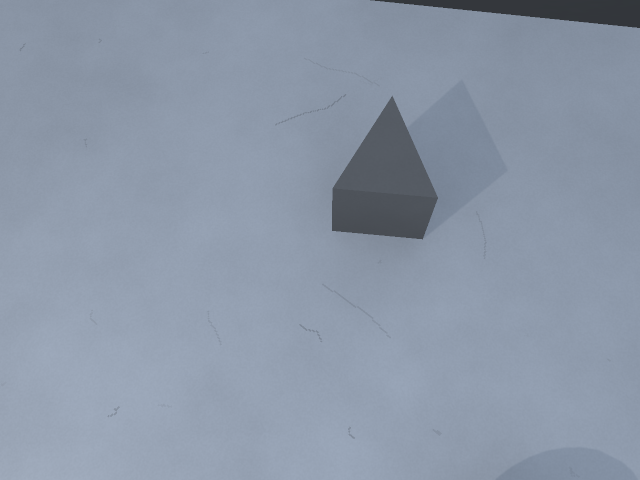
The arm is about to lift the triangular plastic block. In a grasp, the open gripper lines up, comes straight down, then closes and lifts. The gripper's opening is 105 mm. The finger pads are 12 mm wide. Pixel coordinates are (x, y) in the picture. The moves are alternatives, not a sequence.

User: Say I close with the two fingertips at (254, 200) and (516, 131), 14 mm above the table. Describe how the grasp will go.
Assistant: It's held firmly, and lifts cleanly.

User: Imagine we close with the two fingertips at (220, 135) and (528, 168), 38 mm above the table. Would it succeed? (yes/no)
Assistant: no

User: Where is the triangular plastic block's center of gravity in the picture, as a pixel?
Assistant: (383, 183)

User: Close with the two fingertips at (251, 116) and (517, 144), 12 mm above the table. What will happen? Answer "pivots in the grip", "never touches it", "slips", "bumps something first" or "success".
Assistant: success

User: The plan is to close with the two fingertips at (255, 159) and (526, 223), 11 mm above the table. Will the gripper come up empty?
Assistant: No.

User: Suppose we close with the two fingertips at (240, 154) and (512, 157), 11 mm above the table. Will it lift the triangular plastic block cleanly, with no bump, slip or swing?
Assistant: Yes
